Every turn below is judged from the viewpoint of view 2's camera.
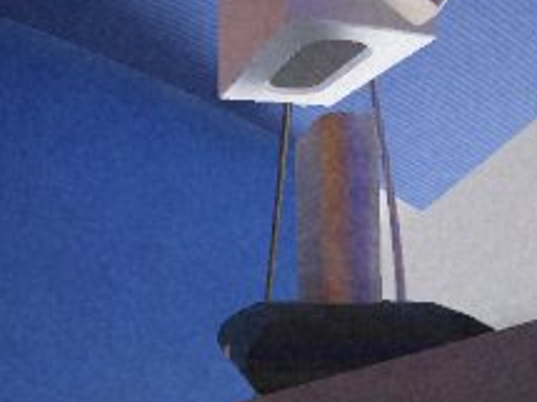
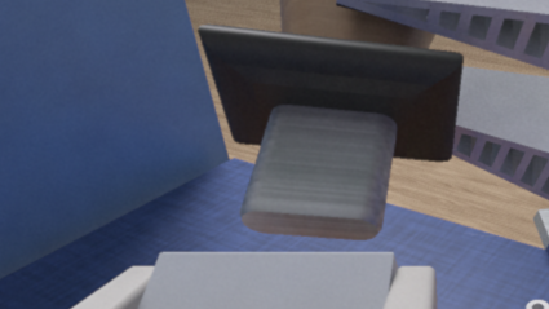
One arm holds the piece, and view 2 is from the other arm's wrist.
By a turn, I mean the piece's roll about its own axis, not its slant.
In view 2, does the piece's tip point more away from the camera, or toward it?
toward
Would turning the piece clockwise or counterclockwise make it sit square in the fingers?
clockwise
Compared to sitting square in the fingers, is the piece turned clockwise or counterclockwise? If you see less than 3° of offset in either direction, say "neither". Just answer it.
counterclockwise
